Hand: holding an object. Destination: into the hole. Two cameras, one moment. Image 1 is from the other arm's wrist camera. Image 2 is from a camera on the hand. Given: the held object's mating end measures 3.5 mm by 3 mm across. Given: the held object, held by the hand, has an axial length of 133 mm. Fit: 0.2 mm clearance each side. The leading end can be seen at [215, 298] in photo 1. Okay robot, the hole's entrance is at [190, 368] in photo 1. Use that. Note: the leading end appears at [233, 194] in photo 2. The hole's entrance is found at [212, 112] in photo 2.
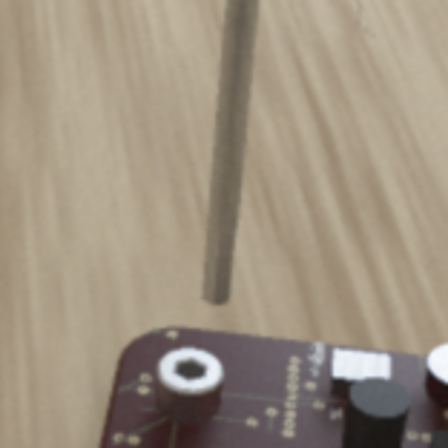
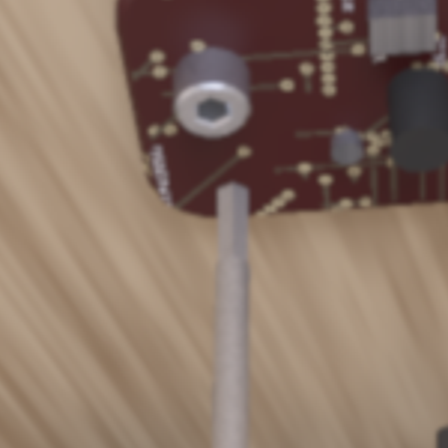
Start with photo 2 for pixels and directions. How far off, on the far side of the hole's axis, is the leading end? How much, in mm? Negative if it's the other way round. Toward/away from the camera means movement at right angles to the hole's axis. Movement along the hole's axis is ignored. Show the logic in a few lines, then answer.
Photo 2: leading end at [233, 194], hole at [212, 112]
Photo 1: leading end at [215, 298], hole at [190, 368]
Let g be the gap along the axis, d the offset away from photo 2's camera, and s the offset to the right in photo 2
s ≈ 2.2 mm
In photo 2 it looks 8.0 mm out along the axis: 0.73 g + 0.68 d - 0.01 s = 8.0
In photo 1 it looks 8.2 mm out along the axis: 0.76 g - 0.65 d - 0.1 s = 8.2
Solving: g = 11.0 mm, d = -0.1 mm
Answer: -0.1

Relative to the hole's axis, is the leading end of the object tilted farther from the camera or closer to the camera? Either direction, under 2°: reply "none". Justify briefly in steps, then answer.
If it were straight, the object would be seen about 50° from end-on
It's seen about 46° from end-on
Its tail end leans 50 - 46 = 4° closer to the camera, so its leading end points farther from the camera
Answer: farther

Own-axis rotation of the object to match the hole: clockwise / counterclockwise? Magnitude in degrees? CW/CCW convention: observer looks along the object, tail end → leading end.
Can't tell exactly from this view: somewhere between 4° clockwise and 26° counterclockwise. I'd look again from closer, or from another side.

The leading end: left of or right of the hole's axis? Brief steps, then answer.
Leading end at [233, 194], hole at [212, 112]
Gap along the axis ≈ 11.1 mm
Pushed straight in, it lands at [233, 111]
Its miss has a component of 21.0 px right
Scale that way ≈ 9.52 px/mm
Offset = 21.0 / 9.52 = 2.2 mm
Answer: right
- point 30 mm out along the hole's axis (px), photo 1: [208, 158]
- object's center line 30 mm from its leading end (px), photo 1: [237, 61]
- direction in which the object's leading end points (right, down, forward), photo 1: [-0.04, 0.84, 0.54]
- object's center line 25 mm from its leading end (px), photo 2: [231, 387]
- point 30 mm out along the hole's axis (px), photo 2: [211, 347]
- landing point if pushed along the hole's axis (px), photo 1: [209, 371]
